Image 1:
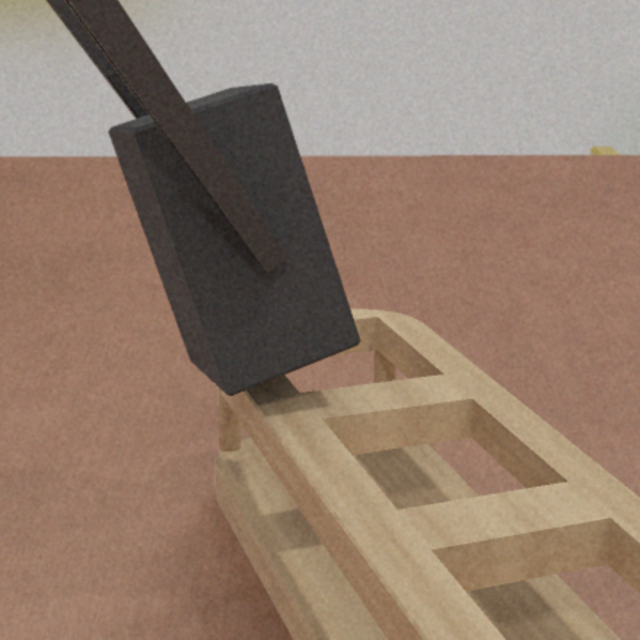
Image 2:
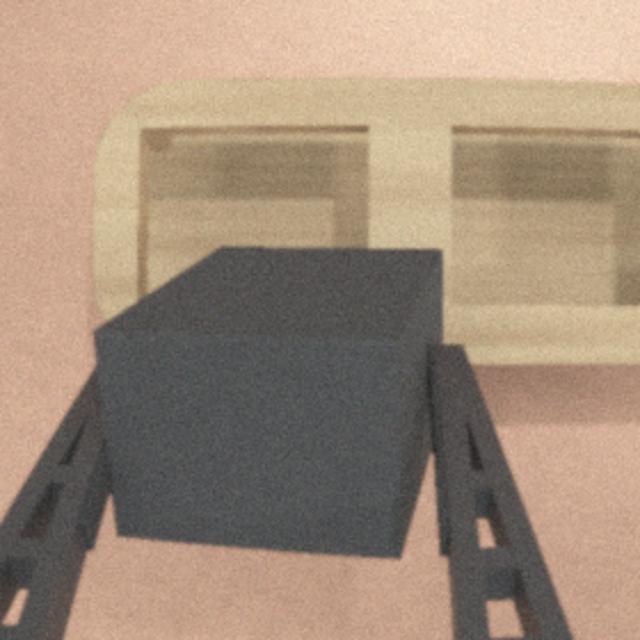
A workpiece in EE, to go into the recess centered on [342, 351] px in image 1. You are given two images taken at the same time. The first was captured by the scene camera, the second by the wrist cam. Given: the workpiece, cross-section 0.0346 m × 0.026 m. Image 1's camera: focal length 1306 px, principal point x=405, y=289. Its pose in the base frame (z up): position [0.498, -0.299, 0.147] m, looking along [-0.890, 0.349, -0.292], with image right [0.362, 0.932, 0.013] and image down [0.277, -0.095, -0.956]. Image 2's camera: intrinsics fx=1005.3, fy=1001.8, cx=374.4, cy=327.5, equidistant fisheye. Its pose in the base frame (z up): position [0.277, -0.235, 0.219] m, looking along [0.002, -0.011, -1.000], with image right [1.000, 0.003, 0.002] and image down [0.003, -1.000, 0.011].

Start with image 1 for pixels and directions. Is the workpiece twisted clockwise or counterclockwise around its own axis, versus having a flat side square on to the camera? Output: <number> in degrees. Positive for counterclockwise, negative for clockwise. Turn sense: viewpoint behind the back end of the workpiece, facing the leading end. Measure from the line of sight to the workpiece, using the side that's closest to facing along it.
10
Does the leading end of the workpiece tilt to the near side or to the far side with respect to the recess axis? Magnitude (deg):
5 deg to the near side
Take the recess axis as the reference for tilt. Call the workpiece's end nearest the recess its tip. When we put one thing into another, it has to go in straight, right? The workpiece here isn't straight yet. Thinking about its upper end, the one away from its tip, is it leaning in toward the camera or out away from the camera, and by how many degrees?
Out away from the camera, 5 degrees.
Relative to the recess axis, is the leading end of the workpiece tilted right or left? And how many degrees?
17 deg right
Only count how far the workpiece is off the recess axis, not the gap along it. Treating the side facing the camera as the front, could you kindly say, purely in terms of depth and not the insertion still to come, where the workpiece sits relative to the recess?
In front of it
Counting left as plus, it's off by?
13.7 mm
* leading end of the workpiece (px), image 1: x=272, y=355
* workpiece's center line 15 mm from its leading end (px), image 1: x=247, y=281
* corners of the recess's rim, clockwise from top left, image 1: x=248, y=330, x=377, y=316, x=444, y=374, x=299, y=392
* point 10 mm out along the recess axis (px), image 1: x=342, y=305
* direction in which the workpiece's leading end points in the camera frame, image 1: [0.29, 0.93, 0.23]
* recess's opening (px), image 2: x=251, y=214
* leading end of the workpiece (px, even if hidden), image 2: x=333, y=327
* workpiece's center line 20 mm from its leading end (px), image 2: x=303, y=367
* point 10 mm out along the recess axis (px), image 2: x=243, y=207
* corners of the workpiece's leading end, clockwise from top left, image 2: x=227, y=249, x=438, y=252, x=438, y=405, x=236, y=397
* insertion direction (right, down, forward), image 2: [0.00, -0.01, 1.00]
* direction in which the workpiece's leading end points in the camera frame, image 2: [0.16, -0.27, 0.95]
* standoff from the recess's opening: 6.1 mm
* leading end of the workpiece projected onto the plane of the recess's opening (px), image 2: x=334, y=327
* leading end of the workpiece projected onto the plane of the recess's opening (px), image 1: x=273, y=385
